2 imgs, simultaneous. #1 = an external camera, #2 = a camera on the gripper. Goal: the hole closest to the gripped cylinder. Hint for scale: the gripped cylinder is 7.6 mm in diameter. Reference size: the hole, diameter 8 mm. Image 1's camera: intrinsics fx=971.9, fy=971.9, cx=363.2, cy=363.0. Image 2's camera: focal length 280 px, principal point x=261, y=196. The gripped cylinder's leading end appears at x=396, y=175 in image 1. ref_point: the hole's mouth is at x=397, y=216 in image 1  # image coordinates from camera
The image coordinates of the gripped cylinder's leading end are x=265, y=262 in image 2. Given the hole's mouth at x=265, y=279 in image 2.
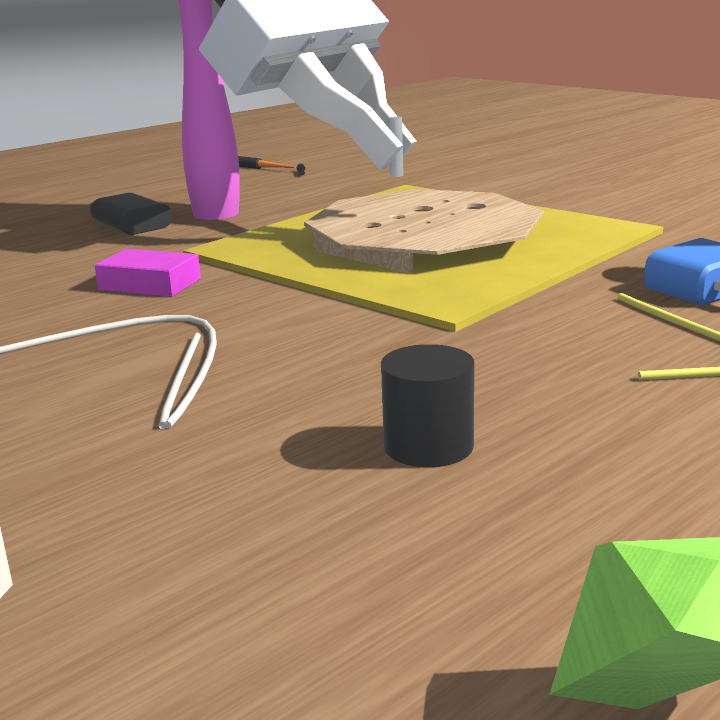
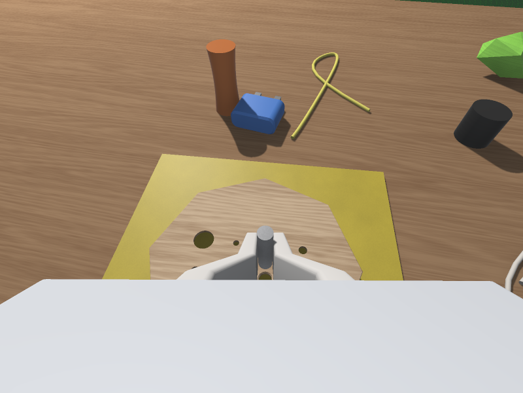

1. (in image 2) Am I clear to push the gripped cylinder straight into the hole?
Yes. It's lined up and straight, so slide it straight in.
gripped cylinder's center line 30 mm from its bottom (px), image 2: x=265, y=234
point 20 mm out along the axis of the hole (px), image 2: x=265, y=265
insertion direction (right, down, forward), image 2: [0.01, 0.60, 0.80]
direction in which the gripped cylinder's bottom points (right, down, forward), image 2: [0.01, 0.60, 0.80]
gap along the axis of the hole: 23.8 mm
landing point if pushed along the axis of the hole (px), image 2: x=265, y=278
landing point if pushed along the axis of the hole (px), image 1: x=397, y=216
